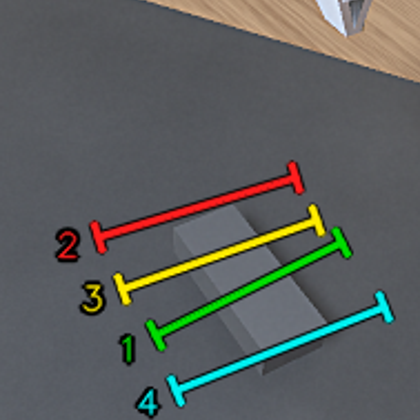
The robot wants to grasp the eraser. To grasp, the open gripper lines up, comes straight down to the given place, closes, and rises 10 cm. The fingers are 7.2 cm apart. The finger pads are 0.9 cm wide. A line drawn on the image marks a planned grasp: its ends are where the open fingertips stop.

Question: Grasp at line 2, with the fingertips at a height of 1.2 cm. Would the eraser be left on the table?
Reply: Yes.
